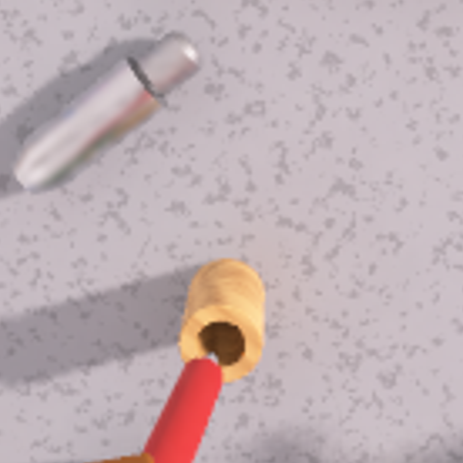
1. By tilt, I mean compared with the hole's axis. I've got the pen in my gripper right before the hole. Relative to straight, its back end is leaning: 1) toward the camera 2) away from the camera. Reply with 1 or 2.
1

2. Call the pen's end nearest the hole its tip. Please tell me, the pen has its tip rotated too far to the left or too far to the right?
Too far to the right.

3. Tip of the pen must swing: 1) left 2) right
1

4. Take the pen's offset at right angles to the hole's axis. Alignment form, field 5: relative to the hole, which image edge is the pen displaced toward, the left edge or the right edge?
Left edge

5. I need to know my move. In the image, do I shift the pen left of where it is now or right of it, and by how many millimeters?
Right of it, 1.5 mm
